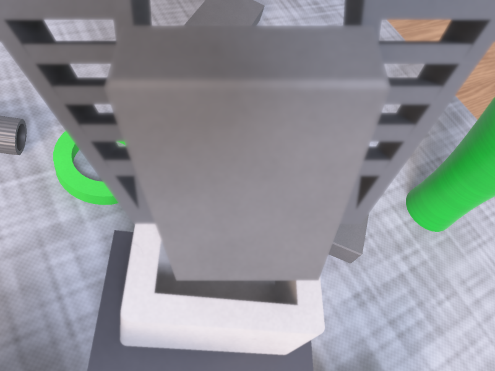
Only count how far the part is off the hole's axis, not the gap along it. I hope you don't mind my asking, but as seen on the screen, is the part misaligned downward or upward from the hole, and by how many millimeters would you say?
Upward, 2.4 mm

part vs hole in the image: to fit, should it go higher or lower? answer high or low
low

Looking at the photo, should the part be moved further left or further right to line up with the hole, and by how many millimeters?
Further left, 3.6 mm

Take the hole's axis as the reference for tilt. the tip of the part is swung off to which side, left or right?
right
